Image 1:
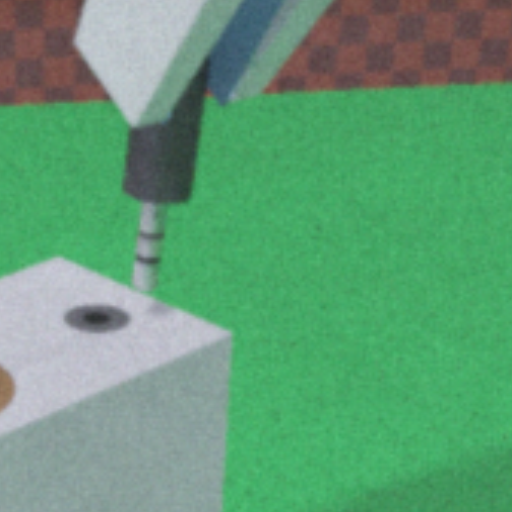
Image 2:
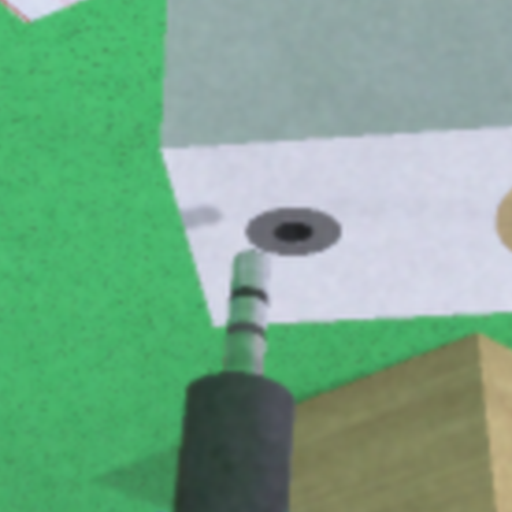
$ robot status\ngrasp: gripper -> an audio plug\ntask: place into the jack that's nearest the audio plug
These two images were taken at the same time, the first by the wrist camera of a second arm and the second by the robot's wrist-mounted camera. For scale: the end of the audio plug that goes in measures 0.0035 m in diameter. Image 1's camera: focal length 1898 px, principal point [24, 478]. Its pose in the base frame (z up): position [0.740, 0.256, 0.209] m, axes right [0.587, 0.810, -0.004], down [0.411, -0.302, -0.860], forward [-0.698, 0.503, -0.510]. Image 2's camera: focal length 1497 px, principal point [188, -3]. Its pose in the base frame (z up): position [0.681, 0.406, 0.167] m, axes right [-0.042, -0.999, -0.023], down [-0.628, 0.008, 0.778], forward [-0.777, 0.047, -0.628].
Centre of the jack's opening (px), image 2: [293, 231]
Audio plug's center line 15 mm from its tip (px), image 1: [157, 184]
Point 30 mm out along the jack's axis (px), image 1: [100, 111]
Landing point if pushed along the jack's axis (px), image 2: [252, 202]
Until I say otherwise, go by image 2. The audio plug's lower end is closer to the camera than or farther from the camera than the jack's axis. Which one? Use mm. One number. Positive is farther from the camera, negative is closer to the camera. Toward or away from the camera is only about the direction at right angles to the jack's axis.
-5
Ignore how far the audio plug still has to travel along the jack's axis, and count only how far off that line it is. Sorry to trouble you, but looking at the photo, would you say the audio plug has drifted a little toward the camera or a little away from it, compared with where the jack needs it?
toward
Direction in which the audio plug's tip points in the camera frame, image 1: [-0.09, 0.86, 0.50]
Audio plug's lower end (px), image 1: [144, 287]
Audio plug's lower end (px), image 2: [252, 256]
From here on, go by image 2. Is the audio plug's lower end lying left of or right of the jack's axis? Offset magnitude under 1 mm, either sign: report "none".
Left
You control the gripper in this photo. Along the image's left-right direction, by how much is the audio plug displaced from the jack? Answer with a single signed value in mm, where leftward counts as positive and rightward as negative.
+4 mm
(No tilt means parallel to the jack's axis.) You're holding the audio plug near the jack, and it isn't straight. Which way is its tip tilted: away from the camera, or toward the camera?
away
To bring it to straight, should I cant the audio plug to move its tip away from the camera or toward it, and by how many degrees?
Tip toward the camera, 3°
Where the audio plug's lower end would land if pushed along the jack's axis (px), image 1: [143, 324]
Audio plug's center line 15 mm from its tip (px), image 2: [239, 408]
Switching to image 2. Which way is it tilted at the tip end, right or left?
right
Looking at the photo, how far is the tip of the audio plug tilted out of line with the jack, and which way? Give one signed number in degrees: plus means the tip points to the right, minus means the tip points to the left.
4°
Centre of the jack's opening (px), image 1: [96, 318]
